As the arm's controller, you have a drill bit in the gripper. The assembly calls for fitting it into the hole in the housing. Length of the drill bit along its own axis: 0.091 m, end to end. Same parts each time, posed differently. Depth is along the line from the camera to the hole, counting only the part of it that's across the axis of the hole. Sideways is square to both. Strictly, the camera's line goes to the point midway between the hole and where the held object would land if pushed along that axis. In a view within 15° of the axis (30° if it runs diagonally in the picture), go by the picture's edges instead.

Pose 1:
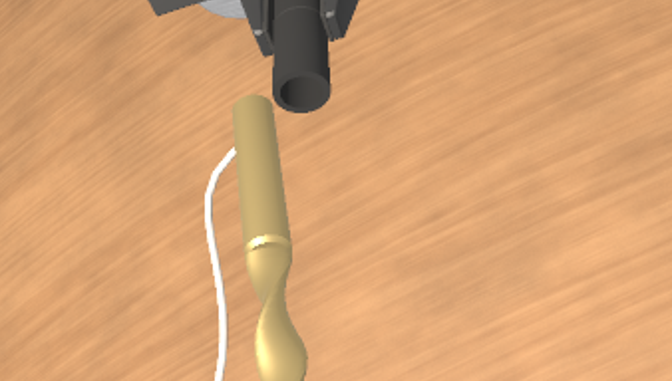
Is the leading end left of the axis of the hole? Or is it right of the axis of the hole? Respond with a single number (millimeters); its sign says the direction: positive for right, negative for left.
-10.3
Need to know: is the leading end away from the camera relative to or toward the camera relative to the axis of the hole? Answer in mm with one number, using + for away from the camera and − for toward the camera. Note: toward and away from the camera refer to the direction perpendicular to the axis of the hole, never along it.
2.7

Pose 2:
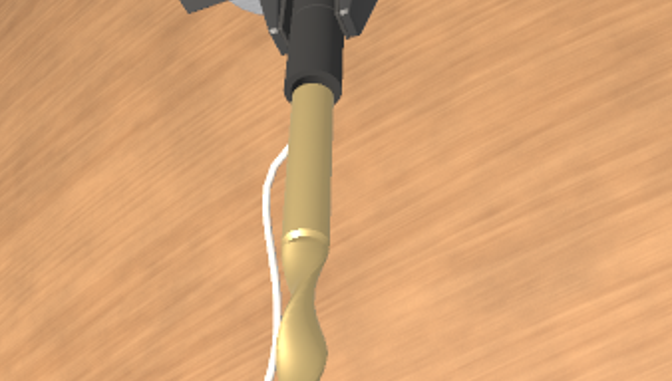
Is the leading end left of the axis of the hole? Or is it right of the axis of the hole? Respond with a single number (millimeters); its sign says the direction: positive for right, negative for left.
0.1
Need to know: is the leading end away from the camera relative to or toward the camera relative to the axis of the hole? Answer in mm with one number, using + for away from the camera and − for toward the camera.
0.0

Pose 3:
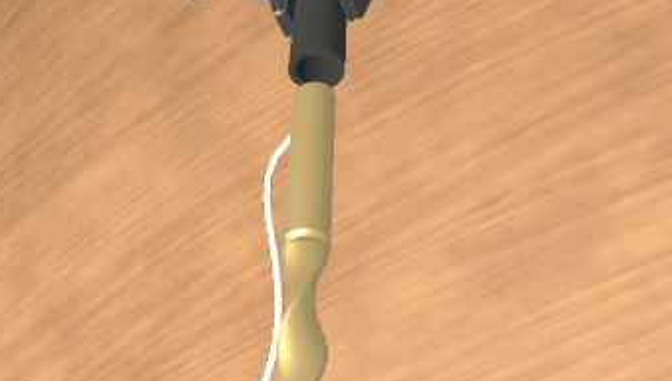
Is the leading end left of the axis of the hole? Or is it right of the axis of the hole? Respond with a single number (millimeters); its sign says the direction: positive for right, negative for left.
0.0
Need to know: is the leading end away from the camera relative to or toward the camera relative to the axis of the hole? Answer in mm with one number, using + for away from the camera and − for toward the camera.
0.0

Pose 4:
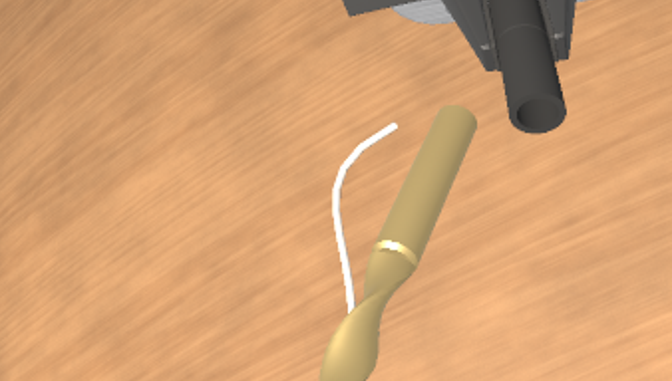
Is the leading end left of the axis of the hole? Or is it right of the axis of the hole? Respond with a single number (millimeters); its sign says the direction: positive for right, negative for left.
-16.6

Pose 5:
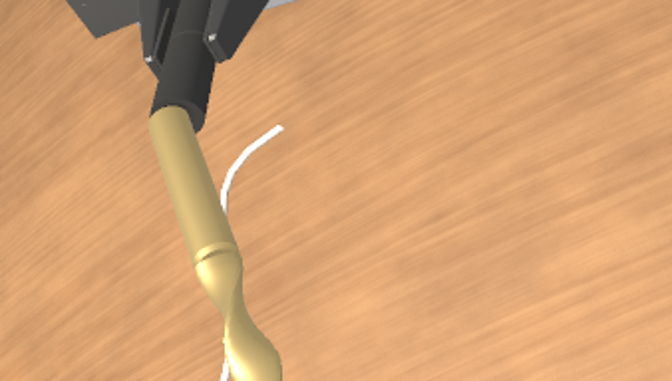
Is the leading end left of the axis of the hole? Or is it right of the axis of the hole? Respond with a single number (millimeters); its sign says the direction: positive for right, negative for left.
-2.0
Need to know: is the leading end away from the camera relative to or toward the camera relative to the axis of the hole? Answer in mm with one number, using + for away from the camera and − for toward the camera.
-4.6

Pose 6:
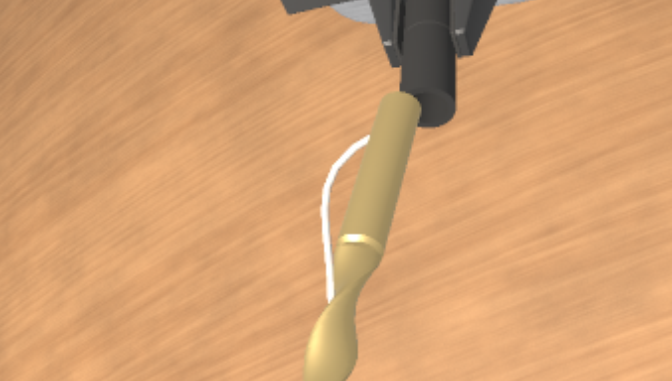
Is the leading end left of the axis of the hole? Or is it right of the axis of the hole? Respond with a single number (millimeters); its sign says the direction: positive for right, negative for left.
-5.4
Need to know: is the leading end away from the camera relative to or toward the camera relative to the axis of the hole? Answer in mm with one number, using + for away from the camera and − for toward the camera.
-2.6

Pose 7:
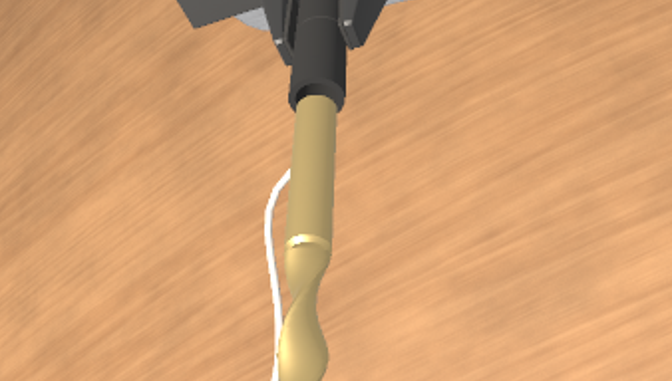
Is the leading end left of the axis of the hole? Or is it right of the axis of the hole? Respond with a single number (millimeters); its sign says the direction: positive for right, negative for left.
0.1
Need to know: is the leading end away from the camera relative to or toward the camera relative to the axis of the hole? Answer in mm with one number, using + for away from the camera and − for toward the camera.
0.0

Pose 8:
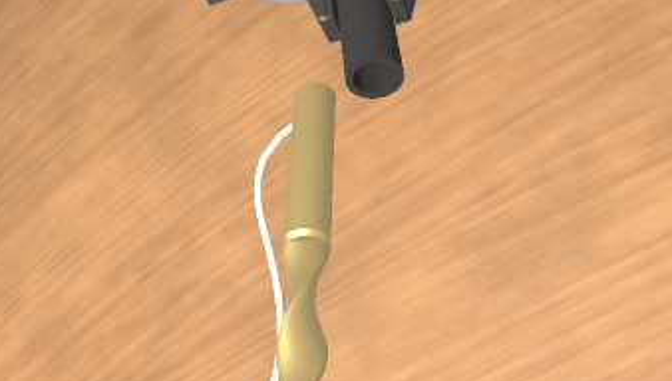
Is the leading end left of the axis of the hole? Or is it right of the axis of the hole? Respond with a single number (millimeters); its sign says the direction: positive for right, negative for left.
-12.6
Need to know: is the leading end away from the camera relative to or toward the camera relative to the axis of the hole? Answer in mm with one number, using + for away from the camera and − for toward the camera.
2.2
